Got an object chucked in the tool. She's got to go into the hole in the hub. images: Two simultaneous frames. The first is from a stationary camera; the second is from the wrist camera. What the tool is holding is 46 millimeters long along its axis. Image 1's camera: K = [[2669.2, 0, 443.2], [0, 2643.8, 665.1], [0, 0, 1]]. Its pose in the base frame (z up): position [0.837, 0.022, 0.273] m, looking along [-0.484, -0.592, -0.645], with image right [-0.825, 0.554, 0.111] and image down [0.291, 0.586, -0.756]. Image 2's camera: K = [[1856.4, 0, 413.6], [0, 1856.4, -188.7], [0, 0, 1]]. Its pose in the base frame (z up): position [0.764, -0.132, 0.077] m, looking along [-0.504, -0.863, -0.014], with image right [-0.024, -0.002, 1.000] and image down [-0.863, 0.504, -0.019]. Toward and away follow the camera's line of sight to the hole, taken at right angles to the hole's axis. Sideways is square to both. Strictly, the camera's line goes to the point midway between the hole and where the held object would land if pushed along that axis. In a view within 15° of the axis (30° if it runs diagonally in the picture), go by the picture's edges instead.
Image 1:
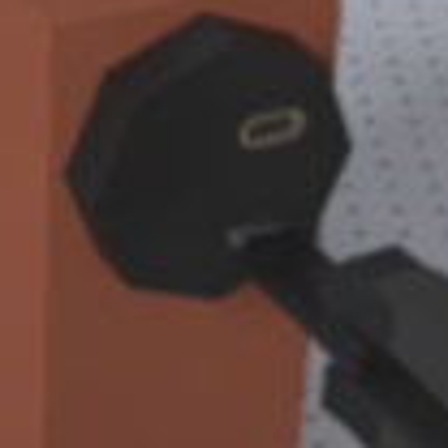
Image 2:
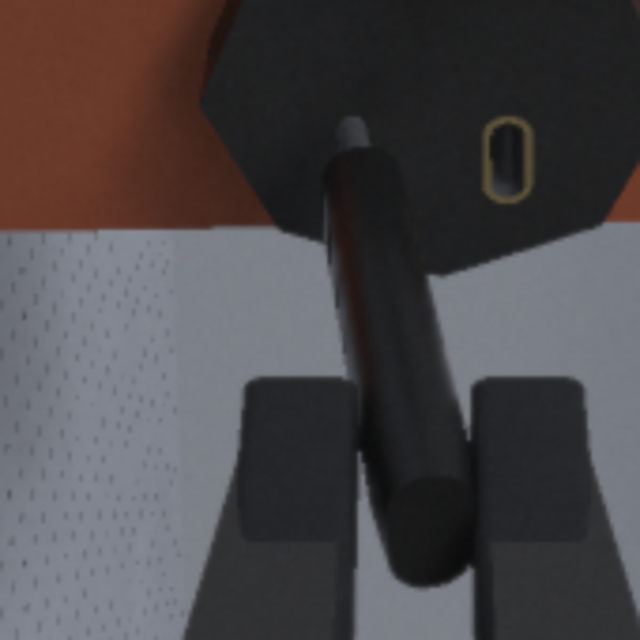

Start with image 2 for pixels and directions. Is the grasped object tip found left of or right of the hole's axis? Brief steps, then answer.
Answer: Leading end at (352, 154), hole at (507, 160)
Gap along the axis ≈ 4.3 mm
Pushed straight in, it lands at (353, 123)
Its miss has a component of 153.9 px left
Scale that way ≈ 10.89 px/mm
Offset = 153.9 / 10.89 = 14.1 mm
So: Left

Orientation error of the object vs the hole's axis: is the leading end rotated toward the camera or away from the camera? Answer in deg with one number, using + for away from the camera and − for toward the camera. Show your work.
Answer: If it were straight, the object would be seen about 41° from end-on
It's seen about 33° from end-on
Its tail end leans 41 - 33 = 8° toward the camera, so its leading end points away from the camera
So: +8

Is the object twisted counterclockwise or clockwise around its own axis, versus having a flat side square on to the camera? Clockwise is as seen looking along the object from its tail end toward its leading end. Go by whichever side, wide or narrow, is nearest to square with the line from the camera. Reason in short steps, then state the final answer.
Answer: Across its leading end, its midline runs from (338, 155) to (365, 153)
Square to the camera, that would run from (338, 157) to (365, 151)
So it's rolled about 9° clockwise
So: Clockwise

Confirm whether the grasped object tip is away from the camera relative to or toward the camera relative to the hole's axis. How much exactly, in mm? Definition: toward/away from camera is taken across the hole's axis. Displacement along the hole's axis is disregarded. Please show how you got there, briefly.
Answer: Image 2: leading end at (352, 154), hole at (507, 160)
Image 1: leading end at (253, 233), hole at (272, 128)
Let g be the gap along the axis, d the offset away from image 2's camera, and s the offset to the right in image 2
s ≈ -14.1 mm
In image 2 it looks -1.2 mm out along the axis: 0.66 g + 0.75 d + 0.05 s = -1.2
In image 1 it looks 13.2 mm across the axis (down is positive): -0.7 d - 0.71 s = 13.2
Solving: g = 4.4 mm, d = -4.6 mm
So: Toward, 4.6 mm

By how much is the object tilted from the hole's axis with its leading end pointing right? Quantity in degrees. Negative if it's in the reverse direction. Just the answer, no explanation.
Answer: -9
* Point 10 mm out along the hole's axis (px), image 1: (309, 160)
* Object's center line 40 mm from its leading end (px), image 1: (371, 344)
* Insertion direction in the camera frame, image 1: [-0.55, -0.59, 0.59]
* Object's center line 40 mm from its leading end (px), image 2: (417, 468)
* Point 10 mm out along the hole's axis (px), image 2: (512, 236)
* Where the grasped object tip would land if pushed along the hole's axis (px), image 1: (238, 218)

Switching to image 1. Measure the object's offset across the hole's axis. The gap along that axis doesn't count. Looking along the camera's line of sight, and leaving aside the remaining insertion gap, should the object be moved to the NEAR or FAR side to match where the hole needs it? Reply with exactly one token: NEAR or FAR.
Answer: NEAR

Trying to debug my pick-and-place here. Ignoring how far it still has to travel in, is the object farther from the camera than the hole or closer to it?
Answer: Farther

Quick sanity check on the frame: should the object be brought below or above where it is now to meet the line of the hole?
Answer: Above

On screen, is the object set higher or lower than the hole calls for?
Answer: lower
